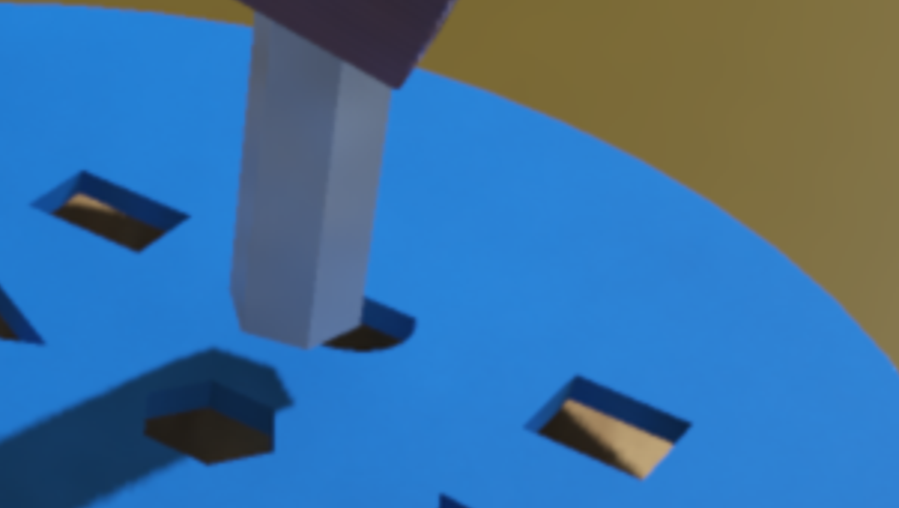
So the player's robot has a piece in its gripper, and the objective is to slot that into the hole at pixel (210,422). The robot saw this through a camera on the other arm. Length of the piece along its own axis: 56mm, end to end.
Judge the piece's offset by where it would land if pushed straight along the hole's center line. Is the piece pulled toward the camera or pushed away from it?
pushed

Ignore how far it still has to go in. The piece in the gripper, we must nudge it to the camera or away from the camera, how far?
To the camera, 10.7 mm.

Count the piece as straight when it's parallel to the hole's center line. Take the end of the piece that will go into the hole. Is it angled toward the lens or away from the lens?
Away from the lens

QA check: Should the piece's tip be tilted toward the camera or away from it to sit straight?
The tip should be tilted 6.4° toward the camera.

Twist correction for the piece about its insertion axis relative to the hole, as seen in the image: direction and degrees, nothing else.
clockwise 12.2°

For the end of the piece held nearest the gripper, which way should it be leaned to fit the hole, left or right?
right

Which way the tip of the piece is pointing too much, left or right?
It points too much to the right.

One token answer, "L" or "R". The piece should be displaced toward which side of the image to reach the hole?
L
